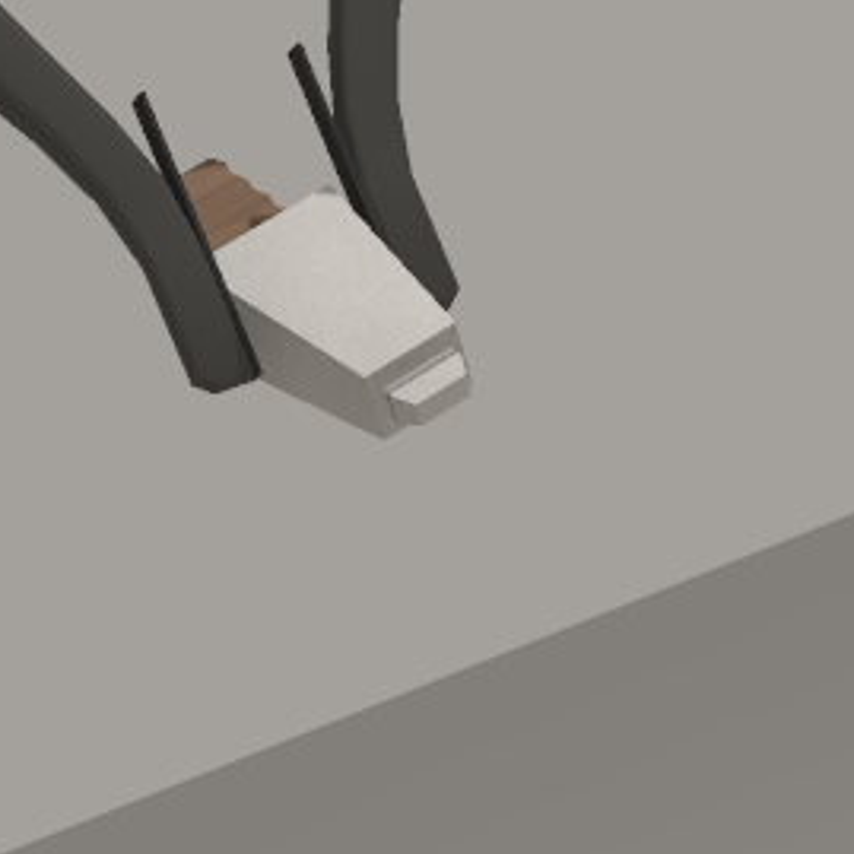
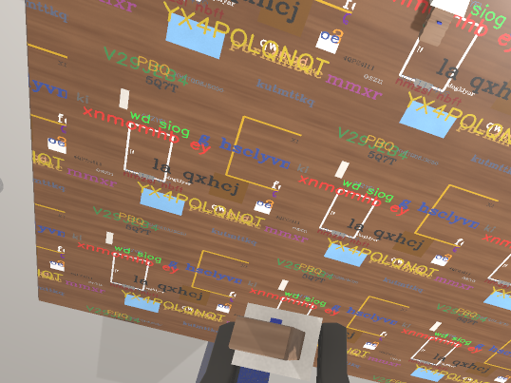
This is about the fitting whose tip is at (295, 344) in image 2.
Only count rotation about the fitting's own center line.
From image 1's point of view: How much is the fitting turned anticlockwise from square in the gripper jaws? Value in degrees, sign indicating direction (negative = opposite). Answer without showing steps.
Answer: 11
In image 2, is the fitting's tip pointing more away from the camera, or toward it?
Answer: away
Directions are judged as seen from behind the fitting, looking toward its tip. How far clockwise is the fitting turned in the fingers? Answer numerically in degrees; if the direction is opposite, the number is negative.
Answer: 11
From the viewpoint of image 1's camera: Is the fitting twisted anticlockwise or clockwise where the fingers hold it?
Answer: anticlockwise
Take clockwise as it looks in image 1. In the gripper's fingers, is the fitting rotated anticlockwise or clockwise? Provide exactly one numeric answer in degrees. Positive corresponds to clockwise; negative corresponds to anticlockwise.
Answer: -11
